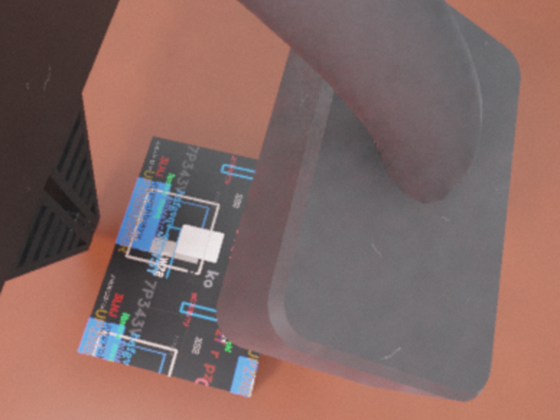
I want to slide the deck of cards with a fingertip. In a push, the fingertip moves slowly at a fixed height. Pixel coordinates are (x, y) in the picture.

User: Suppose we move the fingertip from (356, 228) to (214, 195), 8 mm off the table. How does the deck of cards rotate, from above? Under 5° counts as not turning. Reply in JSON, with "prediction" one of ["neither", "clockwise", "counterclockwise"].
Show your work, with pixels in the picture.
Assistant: In the picture, it goes mostly left.
The center of mass is at (200, 261).
The push's line passes above the center of mass.
Pushing left, above the center of mass, turns it counterclockwise.
Answer: {"prediction": "counterclockwise"}
